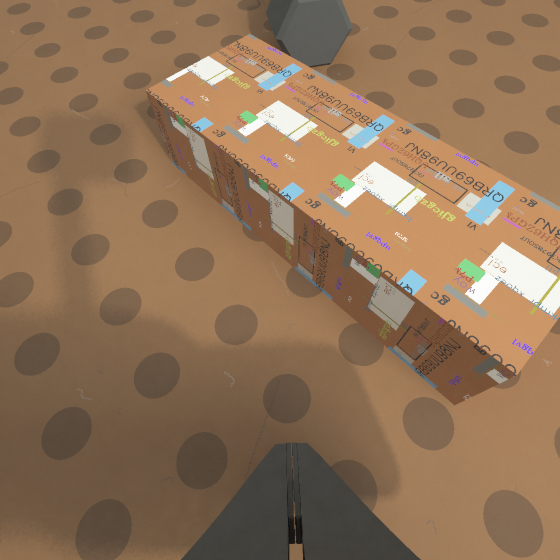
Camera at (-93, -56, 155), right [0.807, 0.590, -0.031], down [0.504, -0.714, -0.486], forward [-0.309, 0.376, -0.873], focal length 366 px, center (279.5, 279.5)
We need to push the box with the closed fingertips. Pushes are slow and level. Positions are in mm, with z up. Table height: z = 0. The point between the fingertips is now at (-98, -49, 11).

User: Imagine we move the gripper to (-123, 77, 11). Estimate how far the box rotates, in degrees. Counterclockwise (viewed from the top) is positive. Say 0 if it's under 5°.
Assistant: 33

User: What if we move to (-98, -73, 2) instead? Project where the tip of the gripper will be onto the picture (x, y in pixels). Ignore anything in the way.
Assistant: (252, 516)

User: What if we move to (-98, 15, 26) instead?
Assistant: (386, 303)
